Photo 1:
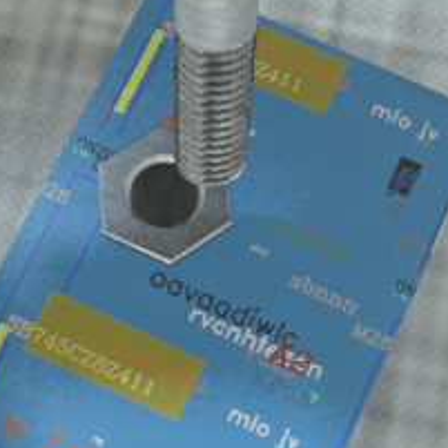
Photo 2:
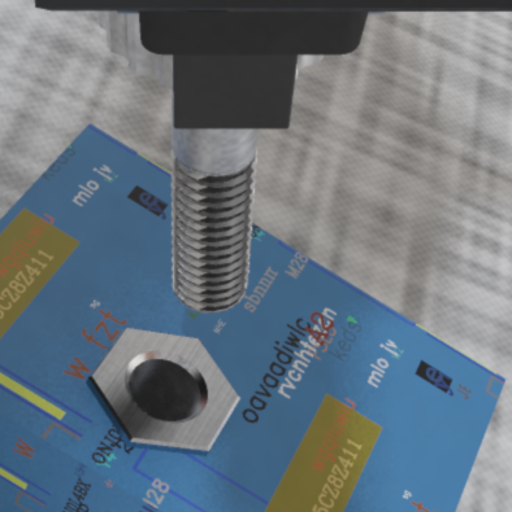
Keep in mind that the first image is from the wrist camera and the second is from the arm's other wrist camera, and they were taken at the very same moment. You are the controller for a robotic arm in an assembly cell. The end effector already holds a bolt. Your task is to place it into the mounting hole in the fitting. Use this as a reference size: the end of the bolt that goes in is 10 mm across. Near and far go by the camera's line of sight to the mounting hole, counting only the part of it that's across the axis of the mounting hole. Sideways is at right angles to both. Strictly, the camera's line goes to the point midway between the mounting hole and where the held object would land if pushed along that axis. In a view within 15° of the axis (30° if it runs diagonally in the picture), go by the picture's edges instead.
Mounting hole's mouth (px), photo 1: (164, 192)
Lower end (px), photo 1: (210, 161)
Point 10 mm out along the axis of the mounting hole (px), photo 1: (164, 166)
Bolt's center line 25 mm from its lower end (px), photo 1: (216, 17)
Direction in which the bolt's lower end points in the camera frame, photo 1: [0.00, 0.53, 0.85]
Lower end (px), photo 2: (209, 286)
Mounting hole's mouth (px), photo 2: (166, 386)
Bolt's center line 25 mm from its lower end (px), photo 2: (214, 140)
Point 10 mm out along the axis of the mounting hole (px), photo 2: (189, 343)
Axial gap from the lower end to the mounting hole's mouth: 14.8 mm
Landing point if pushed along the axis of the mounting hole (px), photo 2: (175, 352)
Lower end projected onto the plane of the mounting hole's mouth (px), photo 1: (206, 200)
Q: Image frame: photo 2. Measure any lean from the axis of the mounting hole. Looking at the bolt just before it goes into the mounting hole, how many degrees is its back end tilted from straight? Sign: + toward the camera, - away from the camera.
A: +7°
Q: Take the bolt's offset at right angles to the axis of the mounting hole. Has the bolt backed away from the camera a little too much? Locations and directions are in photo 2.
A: Yes
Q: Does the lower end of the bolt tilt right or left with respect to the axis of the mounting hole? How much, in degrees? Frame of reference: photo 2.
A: Right, 17°
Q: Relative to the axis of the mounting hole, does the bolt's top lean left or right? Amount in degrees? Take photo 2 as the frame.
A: Left, 17°
